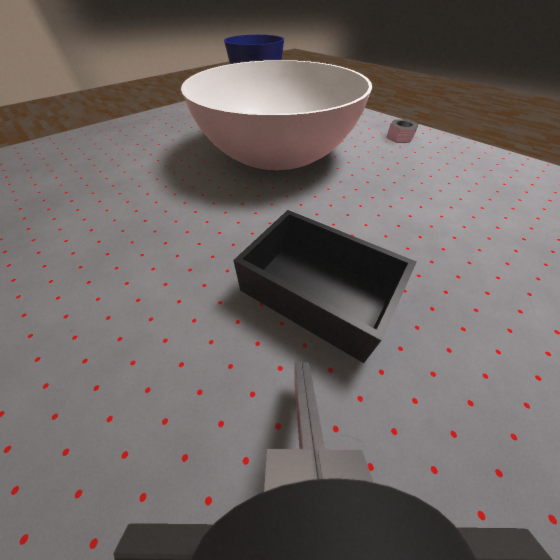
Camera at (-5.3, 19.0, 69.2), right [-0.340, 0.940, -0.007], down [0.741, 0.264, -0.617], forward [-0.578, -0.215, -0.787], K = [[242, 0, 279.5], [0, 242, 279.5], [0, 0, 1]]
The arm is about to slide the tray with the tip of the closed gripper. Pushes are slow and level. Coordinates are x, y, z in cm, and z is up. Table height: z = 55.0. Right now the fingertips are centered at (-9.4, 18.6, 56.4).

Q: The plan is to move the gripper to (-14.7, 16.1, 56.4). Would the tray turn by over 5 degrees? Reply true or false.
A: true
